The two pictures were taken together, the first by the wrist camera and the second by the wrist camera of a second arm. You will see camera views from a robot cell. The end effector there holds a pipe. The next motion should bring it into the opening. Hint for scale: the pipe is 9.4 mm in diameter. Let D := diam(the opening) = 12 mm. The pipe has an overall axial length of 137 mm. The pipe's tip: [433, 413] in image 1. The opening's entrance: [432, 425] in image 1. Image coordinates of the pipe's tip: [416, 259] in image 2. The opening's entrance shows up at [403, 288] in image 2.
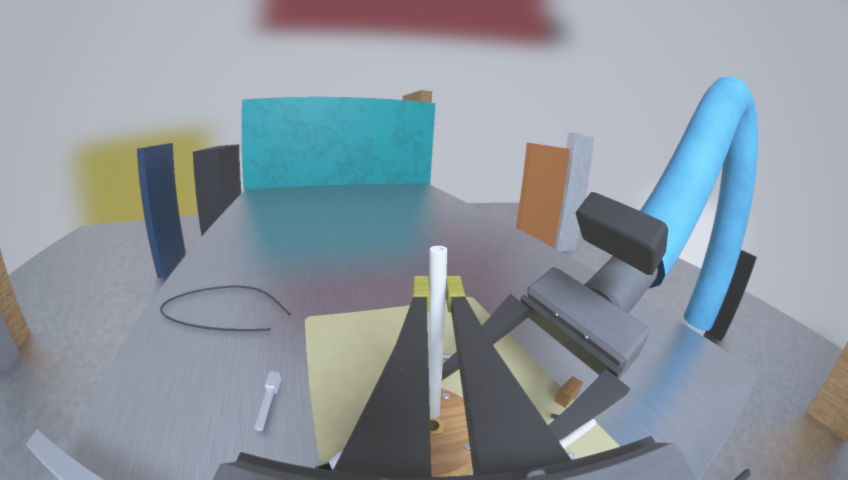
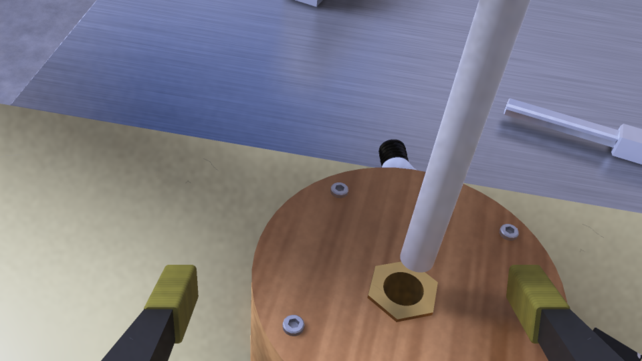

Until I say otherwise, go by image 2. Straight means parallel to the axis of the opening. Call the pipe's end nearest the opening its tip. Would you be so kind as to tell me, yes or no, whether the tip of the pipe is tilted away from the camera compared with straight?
No
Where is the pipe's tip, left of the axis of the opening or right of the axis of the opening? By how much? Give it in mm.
right, 1.2 mm
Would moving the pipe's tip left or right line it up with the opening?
left
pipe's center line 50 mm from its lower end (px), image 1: [435, 368]
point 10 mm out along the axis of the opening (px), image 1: [433, 418]
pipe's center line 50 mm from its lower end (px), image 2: [466, 112]
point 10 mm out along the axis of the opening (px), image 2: [409, 267]
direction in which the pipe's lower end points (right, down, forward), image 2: [-0.12, 0.74, 0.66]
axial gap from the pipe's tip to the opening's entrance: 14.7 mm
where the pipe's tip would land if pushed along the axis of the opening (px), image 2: [407, 290]
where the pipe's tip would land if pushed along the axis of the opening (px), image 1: [432, 424]
